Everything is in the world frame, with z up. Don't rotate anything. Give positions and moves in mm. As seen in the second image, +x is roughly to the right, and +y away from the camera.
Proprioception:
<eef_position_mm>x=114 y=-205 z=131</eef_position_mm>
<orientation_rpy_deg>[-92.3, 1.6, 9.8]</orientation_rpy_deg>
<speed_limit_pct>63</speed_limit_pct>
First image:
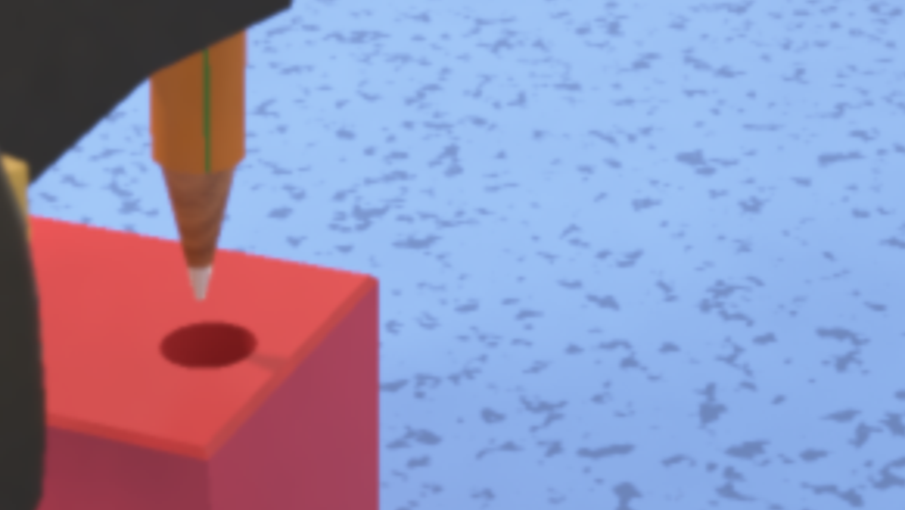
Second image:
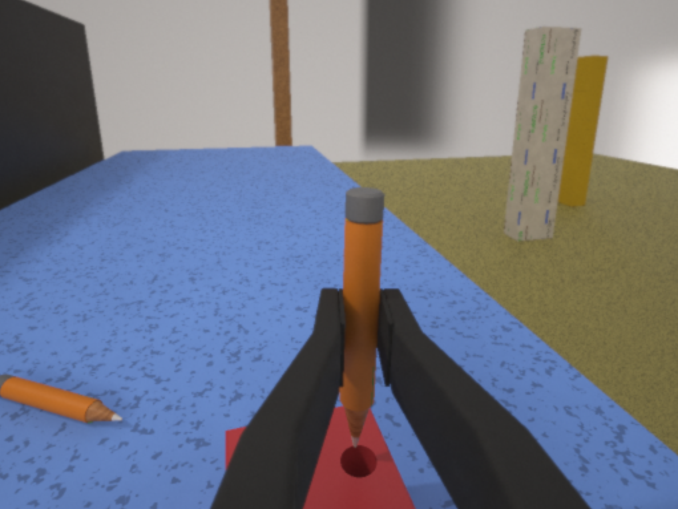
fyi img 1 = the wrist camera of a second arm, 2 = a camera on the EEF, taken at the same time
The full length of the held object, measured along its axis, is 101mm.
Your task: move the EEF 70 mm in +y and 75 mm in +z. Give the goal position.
x=114 y=-135 z=206

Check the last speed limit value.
63%
